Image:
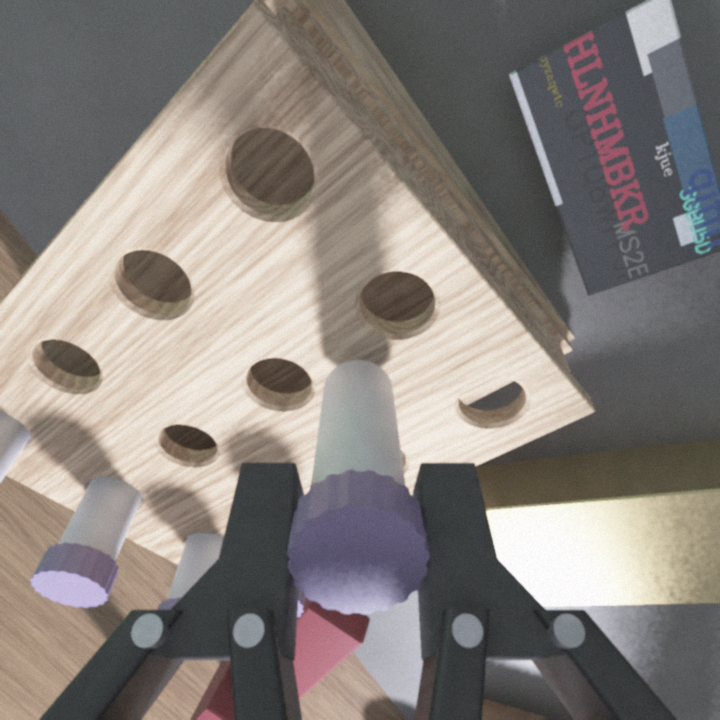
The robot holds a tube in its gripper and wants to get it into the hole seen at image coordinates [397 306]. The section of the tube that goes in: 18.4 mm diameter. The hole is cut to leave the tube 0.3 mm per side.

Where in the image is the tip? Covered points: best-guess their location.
[358, 390]

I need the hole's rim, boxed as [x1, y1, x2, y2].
[359, 273, 435, 336]

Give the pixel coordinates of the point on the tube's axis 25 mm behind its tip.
[358, 439]

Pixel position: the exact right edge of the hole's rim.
[435, 308]

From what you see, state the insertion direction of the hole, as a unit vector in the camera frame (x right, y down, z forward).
[0.06, -0.65, 0.76]

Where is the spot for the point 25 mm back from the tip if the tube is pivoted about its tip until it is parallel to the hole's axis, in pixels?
[352, 464]

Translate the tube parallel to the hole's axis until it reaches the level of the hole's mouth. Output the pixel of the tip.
[359, 373]

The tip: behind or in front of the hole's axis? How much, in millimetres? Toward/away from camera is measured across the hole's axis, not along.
22.9 mm behind

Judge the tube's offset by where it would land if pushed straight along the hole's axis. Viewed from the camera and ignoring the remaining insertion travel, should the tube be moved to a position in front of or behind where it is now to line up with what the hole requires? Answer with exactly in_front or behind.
in_front

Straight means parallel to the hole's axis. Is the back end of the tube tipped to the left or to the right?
right

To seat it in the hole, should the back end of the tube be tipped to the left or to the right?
left

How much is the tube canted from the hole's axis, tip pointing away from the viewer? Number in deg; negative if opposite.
17

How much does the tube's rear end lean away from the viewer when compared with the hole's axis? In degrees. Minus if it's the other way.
-17
